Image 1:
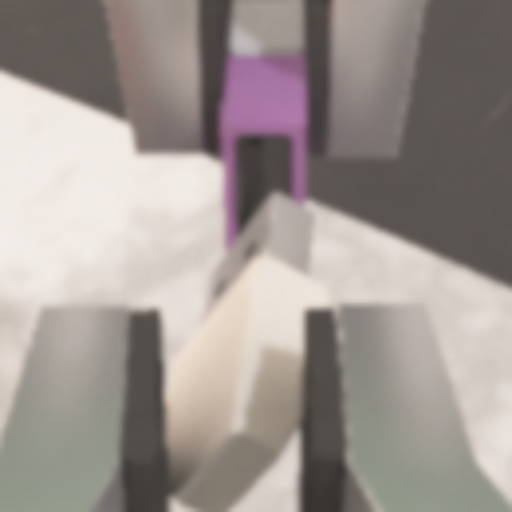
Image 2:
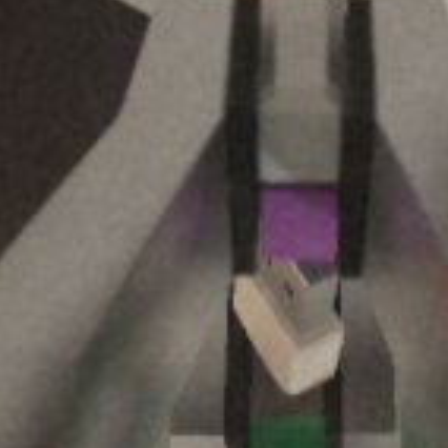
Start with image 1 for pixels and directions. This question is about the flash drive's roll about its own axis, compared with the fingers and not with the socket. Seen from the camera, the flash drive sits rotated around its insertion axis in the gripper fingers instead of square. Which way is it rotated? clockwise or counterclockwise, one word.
clockwise
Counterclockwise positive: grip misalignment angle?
-31°
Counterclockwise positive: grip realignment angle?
+31°
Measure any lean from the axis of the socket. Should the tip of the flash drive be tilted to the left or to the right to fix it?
The tip should be tilted to the left.
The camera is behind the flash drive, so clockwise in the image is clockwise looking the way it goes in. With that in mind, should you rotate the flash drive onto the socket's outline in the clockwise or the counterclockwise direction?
Rotate it in the counterclockwise direction.
